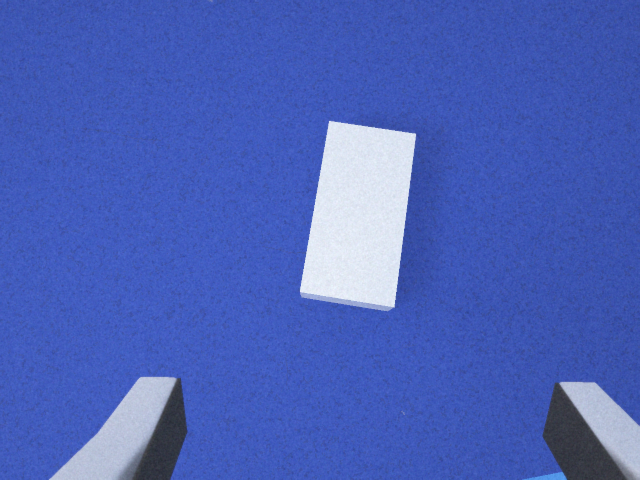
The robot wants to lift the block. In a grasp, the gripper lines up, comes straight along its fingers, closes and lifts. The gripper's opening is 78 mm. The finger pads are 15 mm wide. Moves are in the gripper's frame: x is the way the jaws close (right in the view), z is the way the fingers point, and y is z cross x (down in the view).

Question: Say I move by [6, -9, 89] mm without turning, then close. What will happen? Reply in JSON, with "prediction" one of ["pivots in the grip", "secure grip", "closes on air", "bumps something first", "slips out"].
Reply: {"prediction": "secure grip"}
